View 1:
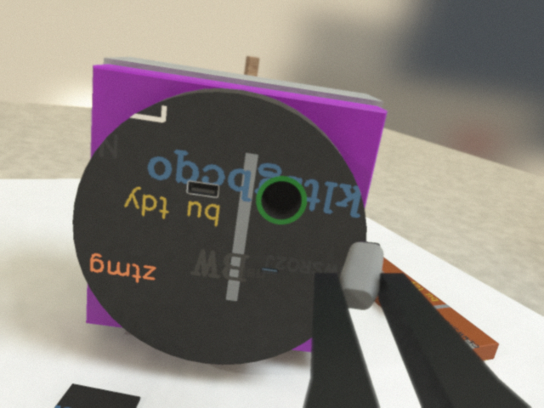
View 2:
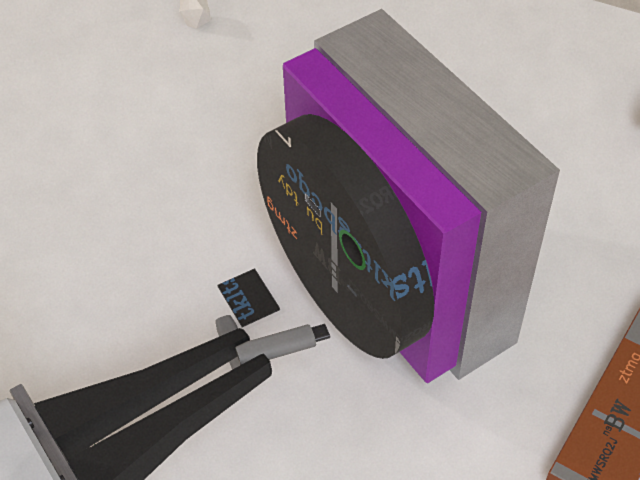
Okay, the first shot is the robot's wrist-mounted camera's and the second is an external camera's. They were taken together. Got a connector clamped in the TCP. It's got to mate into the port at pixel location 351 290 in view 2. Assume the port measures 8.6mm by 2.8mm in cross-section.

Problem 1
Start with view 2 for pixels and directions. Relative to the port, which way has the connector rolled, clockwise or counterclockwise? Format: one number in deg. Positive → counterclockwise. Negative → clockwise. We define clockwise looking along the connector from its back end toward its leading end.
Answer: 9

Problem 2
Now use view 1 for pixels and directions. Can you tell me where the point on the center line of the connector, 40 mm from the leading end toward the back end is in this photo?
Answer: (355, 297)

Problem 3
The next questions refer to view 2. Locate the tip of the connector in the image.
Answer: (327, 330)

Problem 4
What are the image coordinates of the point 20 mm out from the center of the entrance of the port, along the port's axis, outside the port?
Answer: (318, 309)

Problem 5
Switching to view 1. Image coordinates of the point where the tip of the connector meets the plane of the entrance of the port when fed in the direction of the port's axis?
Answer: (352, 211)

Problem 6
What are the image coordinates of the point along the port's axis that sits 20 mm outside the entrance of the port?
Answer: (269, 293)

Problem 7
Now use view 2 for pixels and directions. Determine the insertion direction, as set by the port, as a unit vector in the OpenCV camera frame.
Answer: [0.83, -0.45, 0.33]

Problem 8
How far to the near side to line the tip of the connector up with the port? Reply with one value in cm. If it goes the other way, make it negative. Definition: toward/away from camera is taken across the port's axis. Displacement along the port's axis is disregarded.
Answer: -4.30

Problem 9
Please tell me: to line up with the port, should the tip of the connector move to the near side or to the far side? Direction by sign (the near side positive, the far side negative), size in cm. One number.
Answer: -4.30

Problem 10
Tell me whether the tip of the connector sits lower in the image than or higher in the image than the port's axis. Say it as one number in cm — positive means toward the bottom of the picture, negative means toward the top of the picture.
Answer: 1.07

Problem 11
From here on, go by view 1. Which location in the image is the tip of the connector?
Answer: (368, 244)

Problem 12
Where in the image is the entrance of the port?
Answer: (269, 270)

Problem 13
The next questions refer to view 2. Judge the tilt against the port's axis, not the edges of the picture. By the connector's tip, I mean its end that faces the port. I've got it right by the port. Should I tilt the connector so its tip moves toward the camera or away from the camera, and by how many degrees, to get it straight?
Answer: Tip away from the camera, 9°

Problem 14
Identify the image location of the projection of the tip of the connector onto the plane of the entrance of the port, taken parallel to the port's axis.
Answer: (390, 293)
